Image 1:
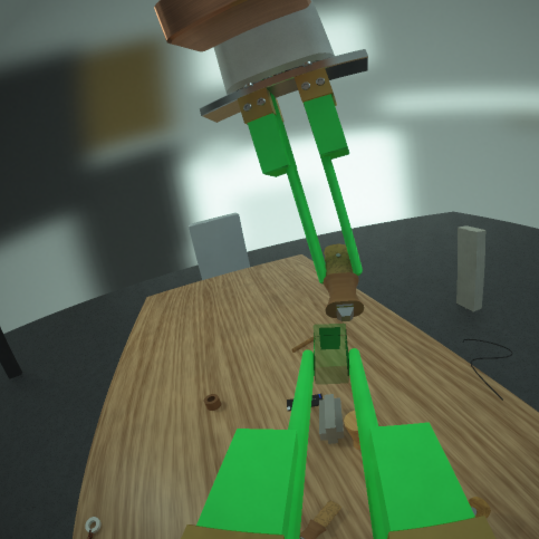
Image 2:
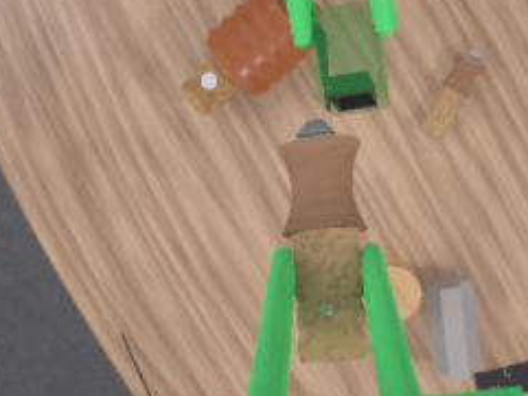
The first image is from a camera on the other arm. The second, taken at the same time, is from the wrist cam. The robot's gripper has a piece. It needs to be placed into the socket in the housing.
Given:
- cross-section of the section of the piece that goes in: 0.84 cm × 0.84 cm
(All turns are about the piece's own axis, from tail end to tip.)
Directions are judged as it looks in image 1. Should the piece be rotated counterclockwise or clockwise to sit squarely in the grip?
counterclockwise
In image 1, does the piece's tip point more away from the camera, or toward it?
toward
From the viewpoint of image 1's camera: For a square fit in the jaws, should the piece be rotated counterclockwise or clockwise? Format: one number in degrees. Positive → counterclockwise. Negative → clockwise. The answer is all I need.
+15
